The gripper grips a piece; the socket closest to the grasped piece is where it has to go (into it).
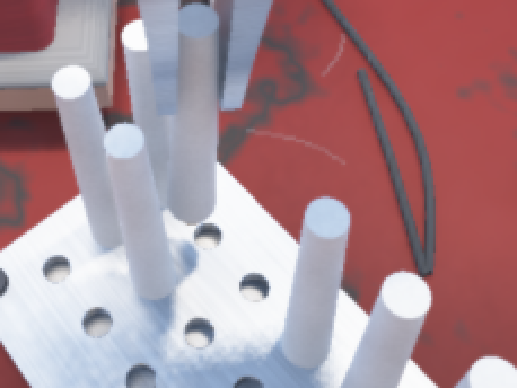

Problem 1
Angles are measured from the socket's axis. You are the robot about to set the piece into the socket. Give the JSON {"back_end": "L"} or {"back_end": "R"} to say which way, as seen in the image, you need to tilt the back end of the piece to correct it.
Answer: {"back_end": "L"}

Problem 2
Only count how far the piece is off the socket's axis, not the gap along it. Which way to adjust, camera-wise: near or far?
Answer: Far.

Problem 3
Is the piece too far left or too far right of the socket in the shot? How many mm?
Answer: Left, 3.1 mm
